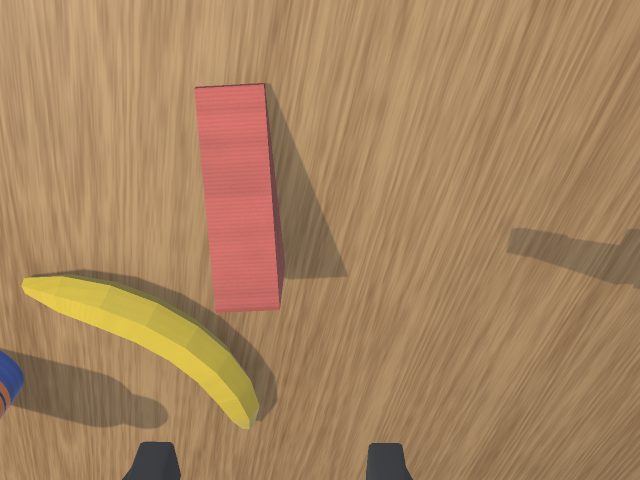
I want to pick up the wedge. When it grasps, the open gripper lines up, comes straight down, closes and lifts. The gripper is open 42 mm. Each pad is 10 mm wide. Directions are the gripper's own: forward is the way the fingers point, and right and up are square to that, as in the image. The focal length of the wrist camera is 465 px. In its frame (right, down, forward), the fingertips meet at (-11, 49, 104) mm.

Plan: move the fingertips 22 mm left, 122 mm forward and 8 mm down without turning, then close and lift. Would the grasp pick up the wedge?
Yes
